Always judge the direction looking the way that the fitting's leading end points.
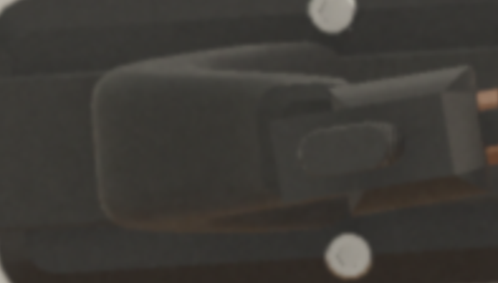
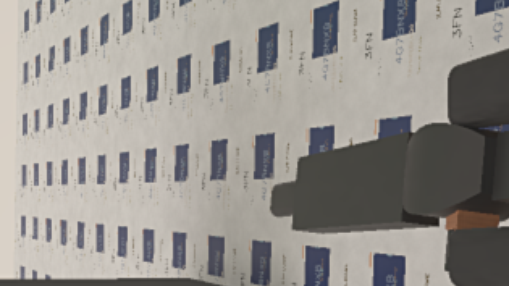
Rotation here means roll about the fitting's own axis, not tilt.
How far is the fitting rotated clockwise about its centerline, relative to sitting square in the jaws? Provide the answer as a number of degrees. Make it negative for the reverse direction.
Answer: 6

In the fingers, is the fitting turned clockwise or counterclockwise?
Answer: clockwise
